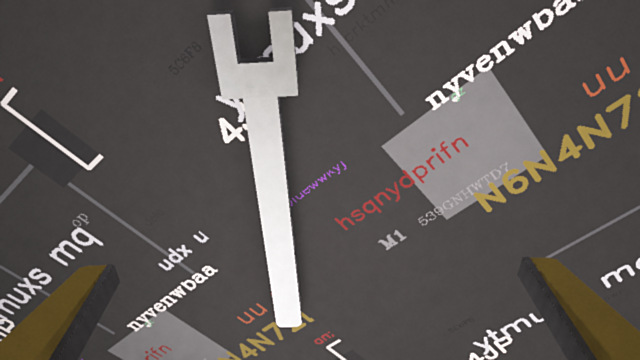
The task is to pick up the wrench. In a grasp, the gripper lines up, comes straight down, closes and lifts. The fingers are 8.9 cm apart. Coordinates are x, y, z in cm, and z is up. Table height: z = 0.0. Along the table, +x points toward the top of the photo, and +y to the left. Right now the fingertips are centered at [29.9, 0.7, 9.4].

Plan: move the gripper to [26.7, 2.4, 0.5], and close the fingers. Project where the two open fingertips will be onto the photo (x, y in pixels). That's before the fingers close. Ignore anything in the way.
[176, 186] and [378, 183]

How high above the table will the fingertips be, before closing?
0.5 cm

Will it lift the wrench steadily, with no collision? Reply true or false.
true

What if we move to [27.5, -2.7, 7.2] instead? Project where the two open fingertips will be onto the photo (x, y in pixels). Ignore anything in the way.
[282, 283] and [582, 277]
